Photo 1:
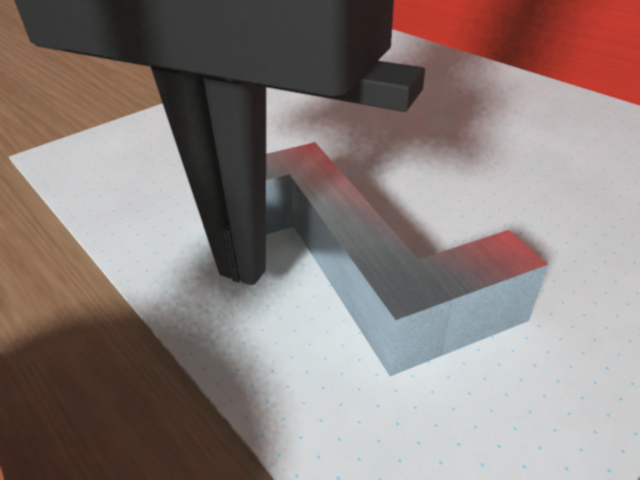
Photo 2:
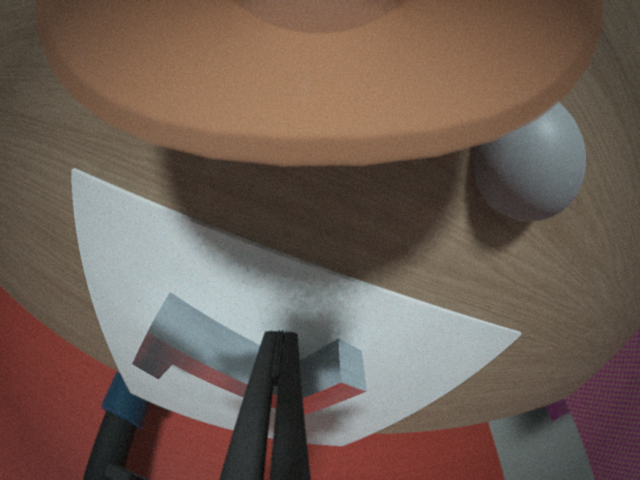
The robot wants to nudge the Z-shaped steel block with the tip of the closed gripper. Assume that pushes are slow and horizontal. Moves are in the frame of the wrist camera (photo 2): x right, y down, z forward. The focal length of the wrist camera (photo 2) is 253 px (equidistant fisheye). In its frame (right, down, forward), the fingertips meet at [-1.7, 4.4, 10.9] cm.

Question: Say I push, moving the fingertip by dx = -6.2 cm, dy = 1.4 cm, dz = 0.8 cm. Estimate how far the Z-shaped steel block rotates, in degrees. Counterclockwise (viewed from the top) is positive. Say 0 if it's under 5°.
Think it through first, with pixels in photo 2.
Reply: The push goes from [281, 336] to [177, 343].
In photo 2, it goes mostly left.
The center of mass is at [238, 365].
The push's line passes above the center of mass.
Pushing left, above the center of mass, turns it counterclockwise.
Answer: 21

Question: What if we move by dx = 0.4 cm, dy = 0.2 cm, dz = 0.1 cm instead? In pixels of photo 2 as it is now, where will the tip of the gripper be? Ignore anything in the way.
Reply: [290, 338]

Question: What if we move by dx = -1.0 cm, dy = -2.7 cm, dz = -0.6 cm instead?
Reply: [254, 279]

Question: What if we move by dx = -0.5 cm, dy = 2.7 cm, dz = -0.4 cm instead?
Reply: [273, 389]
